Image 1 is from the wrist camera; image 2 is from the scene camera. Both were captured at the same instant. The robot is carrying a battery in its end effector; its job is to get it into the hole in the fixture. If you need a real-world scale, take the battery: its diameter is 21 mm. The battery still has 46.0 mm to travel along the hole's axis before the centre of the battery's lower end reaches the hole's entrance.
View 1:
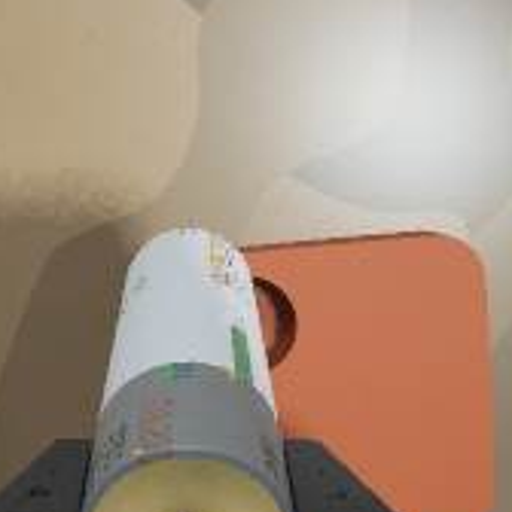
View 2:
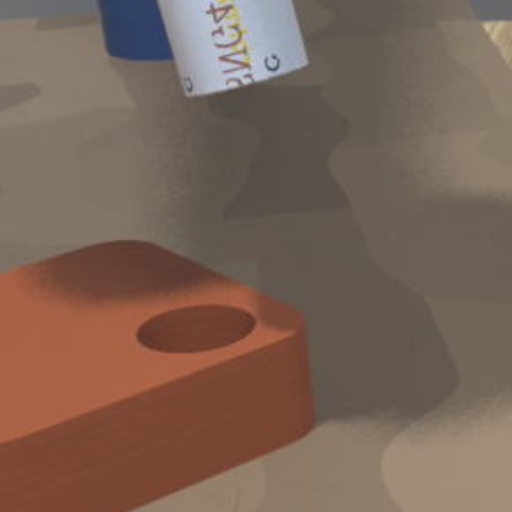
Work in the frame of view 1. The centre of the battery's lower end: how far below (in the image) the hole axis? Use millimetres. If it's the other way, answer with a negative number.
-14

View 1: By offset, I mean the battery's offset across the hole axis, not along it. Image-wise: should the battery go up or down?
Down

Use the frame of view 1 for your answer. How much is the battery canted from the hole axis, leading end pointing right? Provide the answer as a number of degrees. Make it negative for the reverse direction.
-3.7

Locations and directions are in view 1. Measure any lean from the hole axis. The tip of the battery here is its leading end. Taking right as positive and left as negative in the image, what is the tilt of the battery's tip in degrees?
-3.7°

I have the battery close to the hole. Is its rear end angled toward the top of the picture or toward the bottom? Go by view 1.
Bottom
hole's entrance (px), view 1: x=246, y=326
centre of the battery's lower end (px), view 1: x=188, y=288
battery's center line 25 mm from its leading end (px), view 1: x=188, y=349
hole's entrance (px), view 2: x=196, y=328
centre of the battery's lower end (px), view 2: x=247, y=81
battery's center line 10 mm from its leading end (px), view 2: x=230, y=19
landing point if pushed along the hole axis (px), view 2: x=277, y=336
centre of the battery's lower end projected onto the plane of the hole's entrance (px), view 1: x=203, y=263

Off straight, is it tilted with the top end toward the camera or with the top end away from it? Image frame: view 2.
Top away

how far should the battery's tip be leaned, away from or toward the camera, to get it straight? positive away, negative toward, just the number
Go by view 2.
+10.8°

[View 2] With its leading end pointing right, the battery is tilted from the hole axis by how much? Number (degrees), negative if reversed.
8.9

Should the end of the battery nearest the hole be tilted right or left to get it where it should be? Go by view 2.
left
